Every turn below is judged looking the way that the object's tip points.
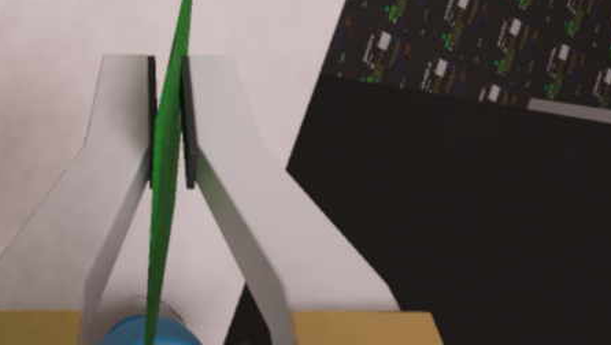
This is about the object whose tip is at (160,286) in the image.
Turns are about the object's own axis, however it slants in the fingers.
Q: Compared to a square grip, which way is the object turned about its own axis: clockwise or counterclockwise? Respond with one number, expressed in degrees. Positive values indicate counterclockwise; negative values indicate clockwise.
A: -10
